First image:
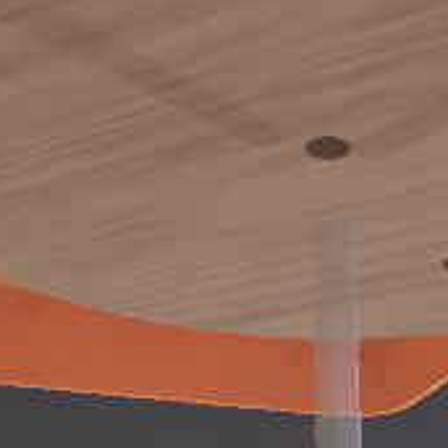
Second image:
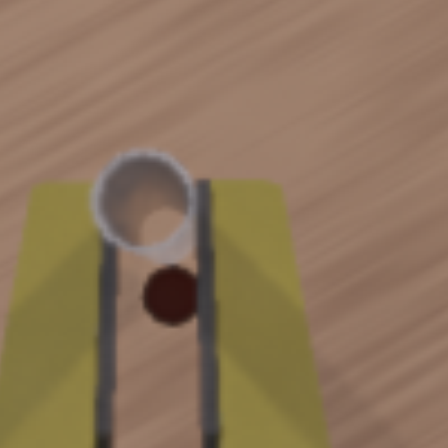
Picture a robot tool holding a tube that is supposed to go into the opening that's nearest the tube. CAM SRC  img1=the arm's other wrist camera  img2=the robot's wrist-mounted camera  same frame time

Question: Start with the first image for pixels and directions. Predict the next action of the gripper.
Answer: Move the tube 1 mm left and 8 mm to the near side. Then guide it straight in.
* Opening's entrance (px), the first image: (328, 148)
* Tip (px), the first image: (333, 229)
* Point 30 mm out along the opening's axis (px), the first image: (329, 309)
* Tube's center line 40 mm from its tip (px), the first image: (338, 444)
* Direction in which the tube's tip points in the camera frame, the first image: [-0.04, -0.97, 0.24]
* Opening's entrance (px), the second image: (172, 295)
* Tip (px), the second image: (166, 234)
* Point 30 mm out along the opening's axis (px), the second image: (173, 297)
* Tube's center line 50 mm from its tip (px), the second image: (158, 223)
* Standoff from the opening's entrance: 12 mm
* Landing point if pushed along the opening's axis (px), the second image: (166, 236)
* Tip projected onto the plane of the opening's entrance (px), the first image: (333, 170)
